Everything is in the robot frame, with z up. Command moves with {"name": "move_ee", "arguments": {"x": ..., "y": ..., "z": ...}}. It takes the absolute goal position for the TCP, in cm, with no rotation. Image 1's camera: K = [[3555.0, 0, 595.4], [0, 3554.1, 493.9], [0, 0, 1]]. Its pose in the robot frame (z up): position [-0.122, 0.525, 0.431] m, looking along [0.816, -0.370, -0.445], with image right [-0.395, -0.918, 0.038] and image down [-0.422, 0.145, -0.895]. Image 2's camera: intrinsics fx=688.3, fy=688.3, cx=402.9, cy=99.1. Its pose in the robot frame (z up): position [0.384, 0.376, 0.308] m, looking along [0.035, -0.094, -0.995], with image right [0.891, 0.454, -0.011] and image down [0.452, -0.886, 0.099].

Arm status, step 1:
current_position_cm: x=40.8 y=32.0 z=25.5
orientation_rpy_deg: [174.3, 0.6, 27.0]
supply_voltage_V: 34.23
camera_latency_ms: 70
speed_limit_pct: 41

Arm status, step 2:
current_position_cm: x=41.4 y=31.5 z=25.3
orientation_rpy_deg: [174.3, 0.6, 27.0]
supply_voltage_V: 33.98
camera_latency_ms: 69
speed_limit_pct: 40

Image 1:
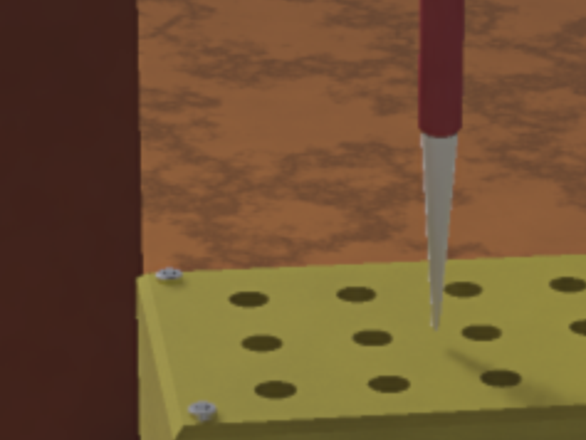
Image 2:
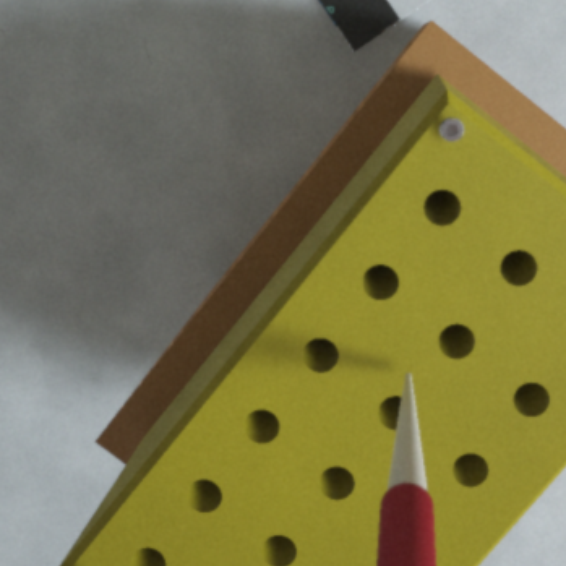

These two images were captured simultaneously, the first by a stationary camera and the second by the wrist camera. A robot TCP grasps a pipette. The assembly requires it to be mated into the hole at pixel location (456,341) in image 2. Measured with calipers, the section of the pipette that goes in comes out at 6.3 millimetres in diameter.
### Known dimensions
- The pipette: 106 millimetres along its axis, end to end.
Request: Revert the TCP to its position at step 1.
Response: {"name": "move_ee", "arguments": {"x": 40.8, "y": 32.0, "z": 25.5}}
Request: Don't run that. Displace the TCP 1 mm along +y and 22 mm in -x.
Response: {"name": "move_ee", "arguments": {"x": 39.2, "y": 31.6, "z": 25.3}}
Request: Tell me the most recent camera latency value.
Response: 69 ms
